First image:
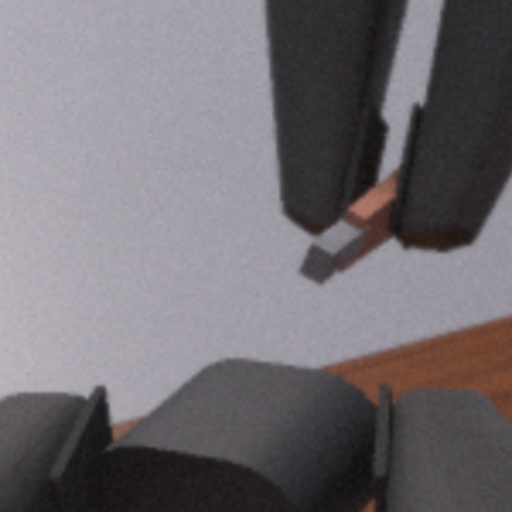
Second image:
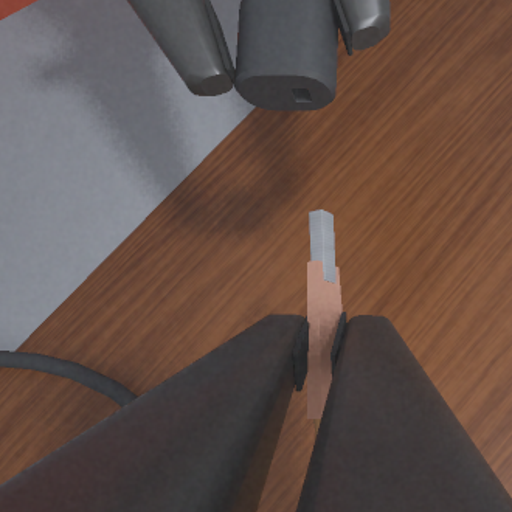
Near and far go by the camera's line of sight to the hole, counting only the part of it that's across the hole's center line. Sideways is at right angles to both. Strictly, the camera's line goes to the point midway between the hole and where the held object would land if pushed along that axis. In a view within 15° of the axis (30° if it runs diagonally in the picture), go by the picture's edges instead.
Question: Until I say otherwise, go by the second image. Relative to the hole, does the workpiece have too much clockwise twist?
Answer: No.
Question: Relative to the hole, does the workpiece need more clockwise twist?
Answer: Yes.
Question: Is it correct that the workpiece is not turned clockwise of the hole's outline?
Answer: Yes
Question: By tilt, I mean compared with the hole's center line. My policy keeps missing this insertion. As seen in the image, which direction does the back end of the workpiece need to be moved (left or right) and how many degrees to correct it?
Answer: Left, 5 degrees
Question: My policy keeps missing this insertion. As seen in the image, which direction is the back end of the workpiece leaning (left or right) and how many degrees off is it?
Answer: Right, 5 degrees
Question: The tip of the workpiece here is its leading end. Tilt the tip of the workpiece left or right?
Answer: Right
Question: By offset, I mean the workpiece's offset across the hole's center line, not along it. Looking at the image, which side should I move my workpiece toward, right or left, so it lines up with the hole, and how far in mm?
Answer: Left, 4.2 mm
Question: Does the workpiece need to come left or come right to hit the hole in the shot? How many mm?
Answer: Left, 4.2 mm
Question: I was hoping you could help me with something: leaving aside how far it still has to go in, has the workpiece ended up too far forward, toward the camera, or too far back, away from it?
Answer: forward
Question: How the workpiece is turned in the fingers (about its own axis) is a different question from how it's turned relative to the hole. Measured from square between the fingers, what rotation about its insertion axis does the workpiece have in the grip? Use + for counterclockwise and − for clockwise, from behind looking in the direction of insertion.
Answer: 25°
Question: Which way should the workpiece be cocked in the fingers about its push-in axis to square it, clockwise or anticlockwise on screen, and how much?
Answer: clockwise, 25°
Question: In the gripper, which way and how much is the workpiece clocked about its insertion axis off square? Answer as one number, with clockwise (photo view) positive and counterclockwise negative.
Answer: -25°
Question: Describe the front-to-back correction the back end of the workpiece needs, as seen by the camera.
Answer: Leaning toward the camera
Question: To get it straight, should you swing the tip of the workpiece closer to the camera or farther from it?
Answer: farther
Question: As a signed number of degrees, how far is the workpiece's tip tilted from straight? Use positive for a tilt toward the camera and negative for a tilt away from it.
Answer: +4°
